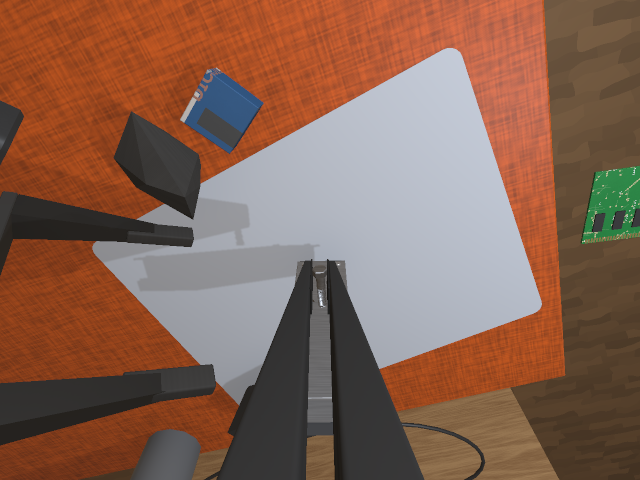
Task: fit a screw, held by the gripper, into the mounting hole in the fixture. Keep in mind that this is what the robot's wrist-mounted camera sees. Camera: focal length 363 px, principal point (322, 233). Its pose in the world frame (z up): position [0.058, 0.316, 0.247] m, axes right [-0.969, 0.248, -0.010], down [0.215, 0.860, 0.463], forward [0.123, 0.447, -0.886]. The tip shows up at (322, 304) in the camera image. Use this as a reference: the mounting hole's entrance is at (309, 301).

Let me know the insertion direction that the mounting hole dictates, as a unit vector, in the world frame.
[0.22, 0.97, 0.00]
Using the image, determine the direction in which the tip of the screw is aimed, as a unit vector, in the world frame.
[0.18, 0.98, 0.00]
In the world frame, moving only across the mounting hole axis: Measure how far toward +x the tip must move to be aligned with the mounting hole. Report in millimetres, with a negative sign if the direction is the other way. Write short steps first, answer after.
Move to the right ≈ -7.3 mm, along [-0.97, 0.22, -0.05]
Move away from the viewer ≈ 8.4 mm, along [0.05, -0.01, -1.00]
x: -7.3 × -0.97 + 8.4 × 0.05 = 7.5 mm
=> 7.5
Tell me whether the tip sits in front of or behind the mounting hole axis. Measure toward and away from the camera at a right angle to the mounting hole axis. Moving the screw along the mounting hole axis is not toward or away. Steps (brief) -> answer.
Tip at (322, 304), mounting hole at (309, 301)
Gap along the axis ≈ 3.9 mm
Pushed straight in, it lands at (322, 310)
Its miss has a component of 9.1 px toward the viewer
Scale that way ≈ 1.08 px/mm
Offset = 9.1 / 1.08 = 8.4 mm
=> in front
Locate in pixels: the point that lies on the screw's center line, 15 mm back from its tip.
(320, 283)
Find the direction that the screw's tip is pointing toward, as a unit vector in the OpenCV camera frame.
[0.07, 0.88, 0.46]
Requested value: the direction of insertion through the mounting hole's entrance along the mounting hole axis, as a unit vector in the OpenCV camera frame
[0.03, 0.89, 0.46]
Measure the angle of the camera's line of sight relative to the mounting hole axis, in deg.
52
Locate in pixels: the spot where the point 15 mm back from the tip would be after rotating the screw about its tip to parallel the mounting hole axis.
(321, 283)
